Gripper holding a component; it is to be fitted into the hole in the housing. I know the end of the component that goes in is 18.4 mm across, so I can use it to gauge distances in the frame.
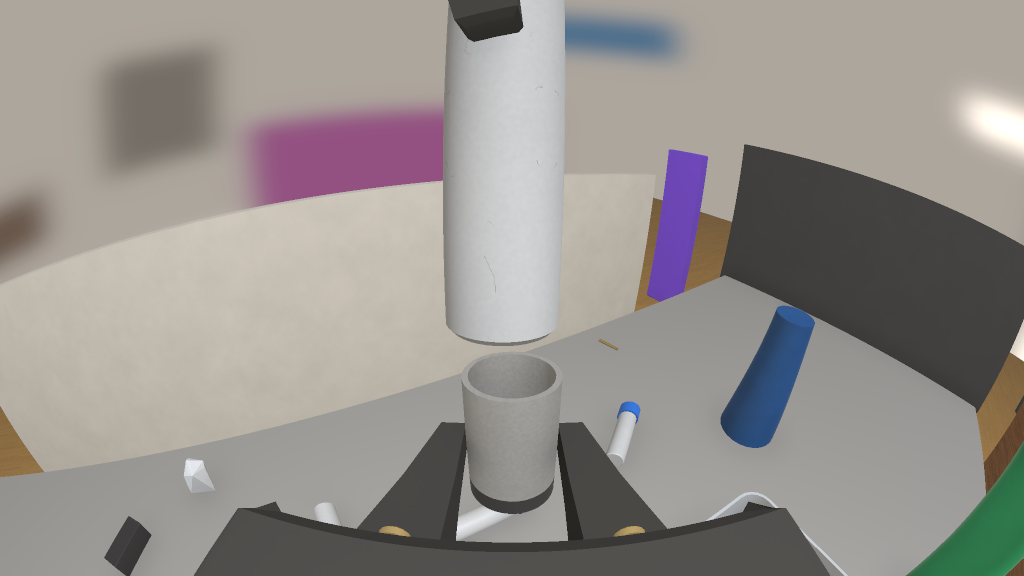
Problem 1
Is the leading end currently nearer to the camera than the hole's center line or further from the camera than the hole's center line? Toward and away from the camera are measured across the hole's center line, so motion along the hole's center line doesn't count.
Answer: nearer
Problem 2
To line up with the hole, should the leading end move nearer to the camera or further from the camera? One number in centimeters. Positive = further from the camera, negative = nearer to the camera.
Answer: +2.49
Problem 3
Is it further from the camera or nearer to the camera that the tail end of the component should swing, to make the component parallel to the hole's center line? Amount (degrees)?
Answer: 1.4 degrees nearer
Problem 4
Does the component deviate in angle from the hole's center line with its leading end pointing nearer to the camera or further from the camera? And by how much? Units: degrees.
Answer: 1.4 degrees nearer
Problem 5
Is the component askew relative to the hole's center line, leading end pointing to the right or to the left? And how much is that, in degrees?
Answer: 0.9 degrees left
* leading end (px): (501, 325)
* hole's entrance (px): (511, 374)
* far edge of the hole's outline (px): (511, 354)
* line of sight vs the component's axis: 68.8 degrees
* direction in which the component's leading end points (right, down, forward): [-0.02, 0.96, 0.27]
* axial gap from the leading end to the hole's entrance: 2.36 cm
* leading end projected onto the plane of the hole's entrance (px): (503, 437)
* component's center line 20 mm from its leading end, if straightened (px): (501, 202)
